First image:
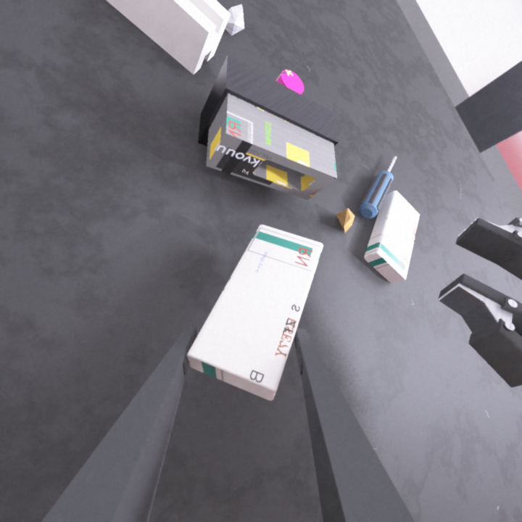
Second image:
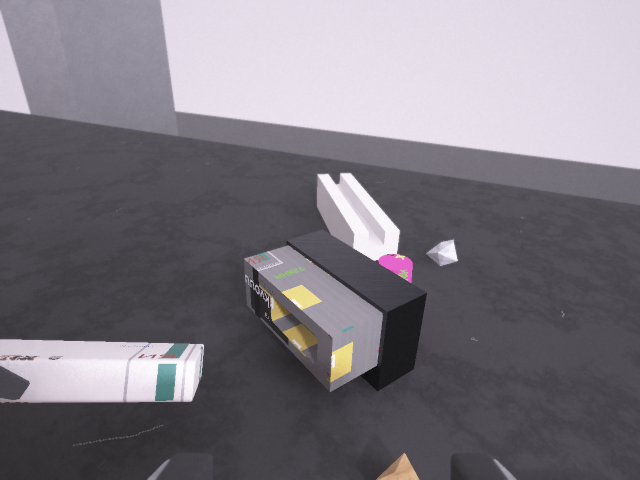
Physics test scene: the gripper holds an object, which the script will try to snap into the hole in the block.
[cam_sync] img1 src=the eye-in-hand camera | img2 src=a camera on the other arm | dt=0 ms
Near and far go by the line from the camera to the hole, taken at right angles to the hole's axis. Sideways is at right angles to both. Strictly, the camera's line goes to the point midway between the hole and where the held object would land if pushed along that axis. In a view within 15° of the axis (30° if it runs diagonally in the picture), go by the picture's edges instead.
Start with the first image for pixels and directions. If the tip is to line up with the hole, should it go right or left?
Left
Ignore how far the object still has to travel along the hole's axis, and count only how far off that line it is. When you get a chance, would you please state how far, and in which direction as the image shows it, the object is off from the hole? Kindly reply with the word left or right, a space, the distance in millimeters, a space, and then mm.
right 1.1 mm
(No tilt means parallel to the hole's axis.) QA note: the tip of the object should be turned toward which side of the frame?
Left
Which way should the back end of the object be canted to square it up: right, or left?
It should be canted right.
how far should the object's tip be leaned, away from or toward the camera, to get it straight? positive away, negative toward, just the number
-24°
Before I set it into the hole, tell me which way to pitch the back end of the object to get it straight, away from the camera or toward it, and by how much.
Away from the camera by 24°
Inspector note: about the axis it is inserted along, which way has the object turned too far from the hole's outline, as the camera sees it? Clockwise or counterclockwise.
counterclockwise
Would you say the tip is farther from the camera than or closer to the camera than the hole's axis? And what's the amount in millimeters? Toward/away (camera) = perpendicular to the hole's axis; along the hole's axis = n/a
Farther, 0.2 mm
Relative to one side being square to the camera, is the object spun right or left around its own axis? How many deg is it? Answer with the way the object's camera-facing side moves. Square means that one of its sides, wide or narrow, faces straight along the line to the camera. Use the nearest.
Left, 8°
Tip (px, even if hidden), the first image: (289, 242)
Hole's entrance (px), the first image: (285, 176)
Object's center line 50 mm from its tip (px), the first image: (260, 308)
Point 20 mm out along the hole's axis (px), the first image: (286, 203)
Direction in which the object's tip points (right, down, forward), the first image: [0.35, -0.70, 0.62]
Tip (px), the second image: (198, 369)
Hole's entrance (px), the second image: (292, 328)
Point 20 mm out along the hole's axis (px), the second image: (255, 344)
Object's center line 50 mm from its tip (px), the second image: (64, 368)
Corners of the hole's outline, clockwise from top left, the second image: (270, 293), (317, 337), (316, 366), (271, 320)
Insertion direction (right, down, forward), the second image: [0.79, -0.25, 0.55]
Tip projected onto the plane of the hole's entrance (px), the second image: (293, 328)
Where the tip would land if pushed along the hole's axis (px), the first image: (286, 176)
